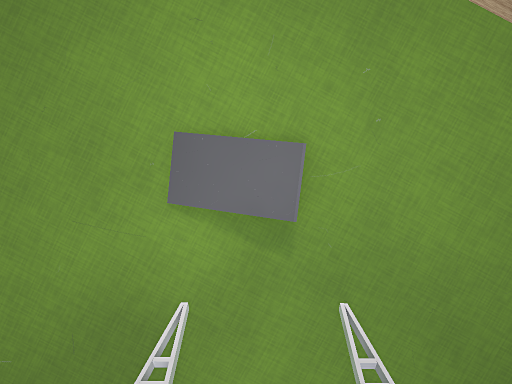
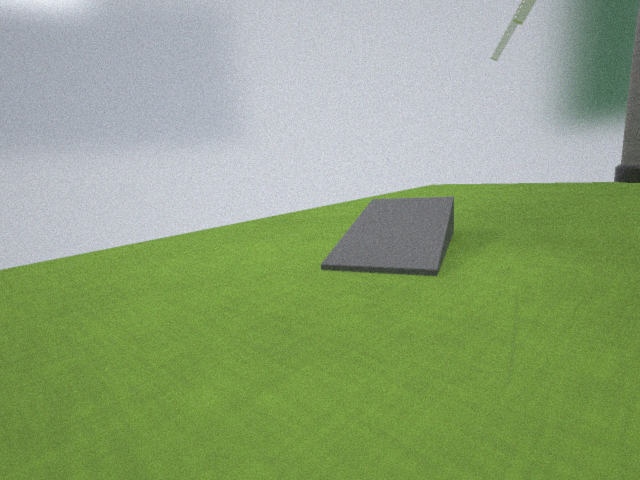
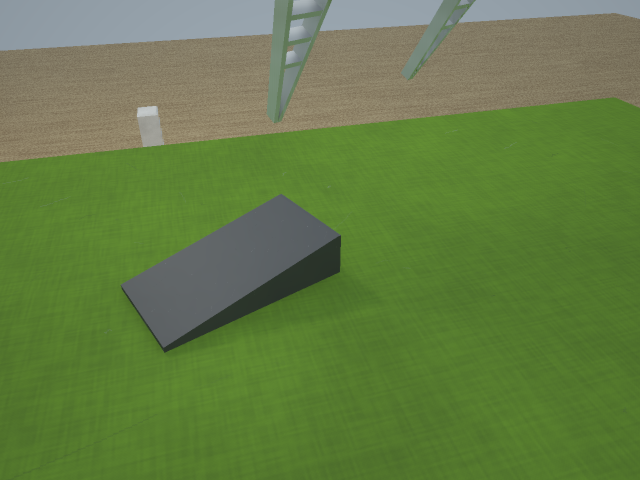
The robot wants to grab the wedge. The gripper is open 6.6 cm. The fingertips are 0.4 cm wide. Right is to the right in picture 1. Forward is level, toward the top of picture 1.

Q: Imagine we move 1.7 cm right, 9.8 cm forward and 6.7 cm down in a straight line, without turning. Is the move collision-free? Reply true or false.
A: true
